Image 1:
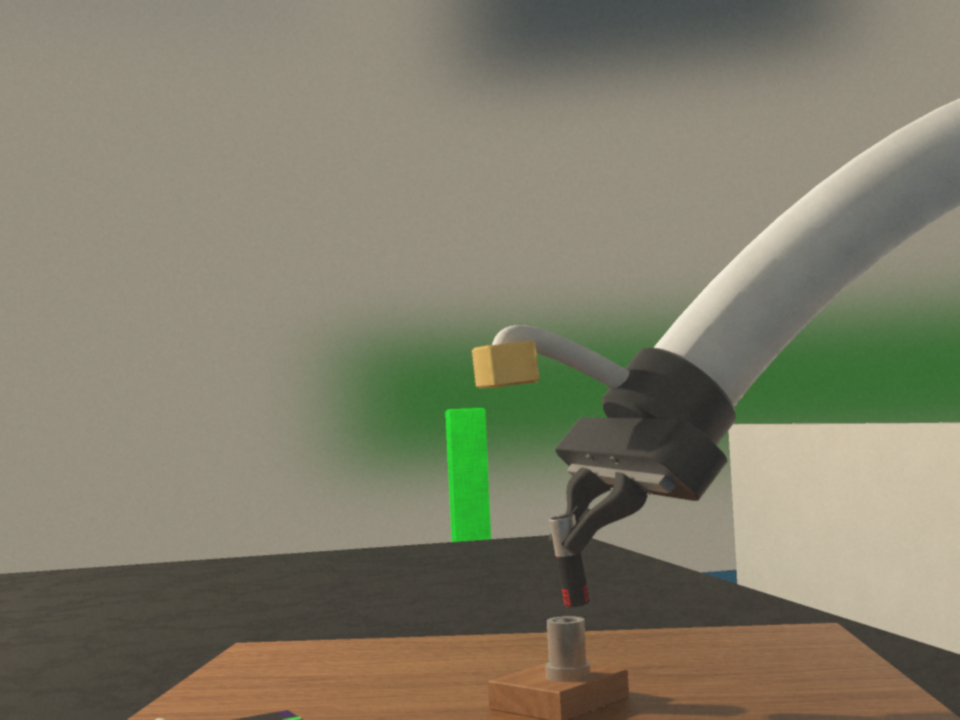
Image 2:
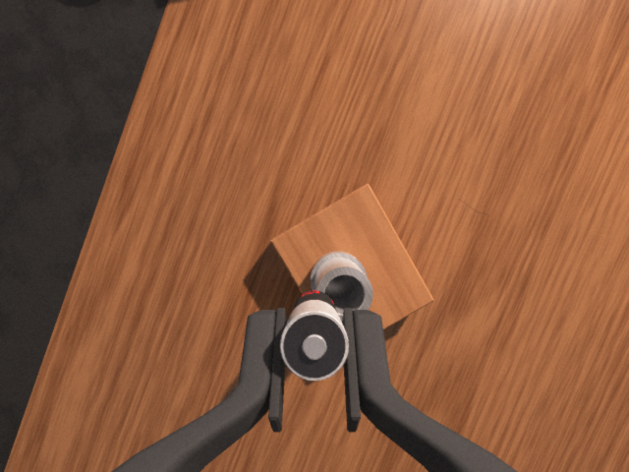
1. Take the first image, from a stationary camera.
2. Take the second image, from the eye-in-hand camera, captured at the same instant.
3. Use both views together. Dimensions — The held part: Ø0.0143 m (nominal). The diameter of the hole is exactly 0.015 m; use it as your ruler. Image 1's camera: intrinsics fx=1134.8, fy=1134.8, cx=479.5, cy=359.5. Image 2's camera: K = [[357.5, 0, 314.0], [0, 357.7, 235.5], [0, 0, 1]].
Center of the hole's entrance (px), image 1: [565, 619]
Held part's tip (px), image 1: [577, 604]
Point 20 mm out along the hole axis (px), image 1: [563, 584]
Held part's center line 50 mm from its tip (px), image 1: [561, 516]
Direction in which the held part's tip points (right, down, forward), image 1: [0.18, 0.98, 0.01]
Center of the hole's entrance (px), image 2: [344, 294]
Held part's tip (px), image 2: [314, 311]
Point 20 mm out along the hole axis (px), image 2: [351, 310]
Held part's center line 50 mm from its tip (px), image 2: [314, 346]
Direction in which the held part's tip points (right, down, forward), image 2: [0.00, 0.06, 1.00]
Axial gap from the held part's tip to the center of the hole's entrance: 10 mm
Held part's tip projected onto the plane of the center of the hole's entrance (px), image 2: [313, 303]
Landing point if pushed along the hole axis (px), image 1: [578, 622]
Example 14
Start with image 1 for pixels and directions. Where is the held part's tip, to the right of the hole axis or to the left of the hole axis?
Right
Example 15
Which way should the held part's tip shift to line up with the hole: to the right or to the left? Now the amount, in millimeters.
Left, 7 mm
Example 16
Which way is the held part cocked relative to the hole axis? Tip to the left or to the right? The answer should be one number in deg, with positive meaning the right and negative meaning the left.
7
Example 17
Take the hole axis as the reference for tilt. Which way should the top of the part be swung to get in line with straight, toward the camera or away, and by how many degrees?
Away from the camera, 4°
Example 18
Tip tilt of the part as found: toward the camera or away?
As found, the tip is tilted 4° away from the camera.
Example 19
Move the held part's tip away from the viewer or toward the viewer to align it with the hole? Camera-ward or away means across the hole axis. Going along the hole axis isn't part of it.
Away
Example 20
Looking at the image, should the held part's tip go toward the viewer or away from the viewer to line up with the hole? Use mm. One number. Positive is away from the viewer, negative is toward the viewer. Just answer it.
10
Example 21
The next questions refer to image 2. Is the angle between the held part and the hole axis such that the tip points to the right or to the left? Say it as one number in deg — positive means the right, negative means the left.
1
